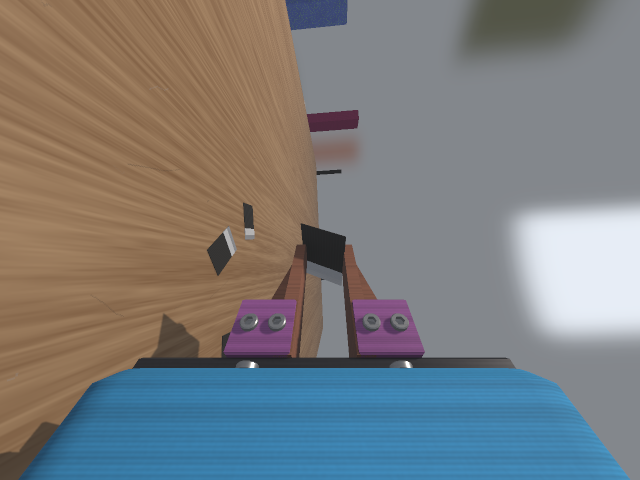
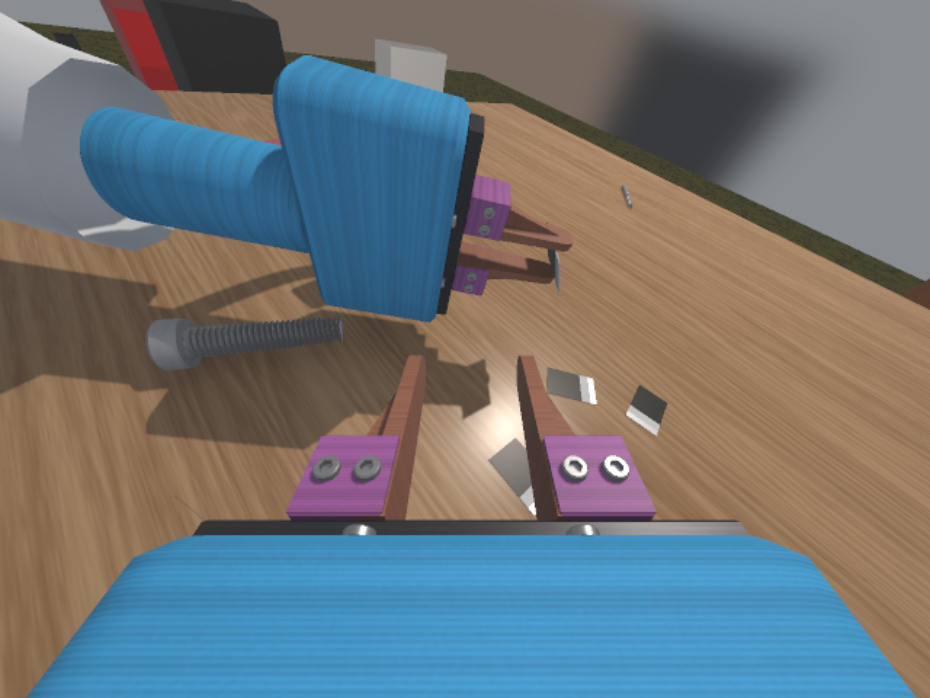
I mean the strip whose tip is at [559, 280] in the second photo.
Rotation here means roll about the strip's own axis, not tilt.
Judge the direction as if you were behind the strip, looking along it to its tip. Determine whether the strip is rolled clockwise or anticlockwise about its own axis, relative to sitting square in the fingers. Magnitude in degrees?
25 deg clockwise

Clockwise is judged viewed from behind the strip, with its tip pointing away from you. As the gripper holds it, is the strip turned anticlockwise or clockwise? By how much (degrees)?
25 deg clockwise

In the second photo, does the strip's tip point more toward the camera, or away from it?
Toward
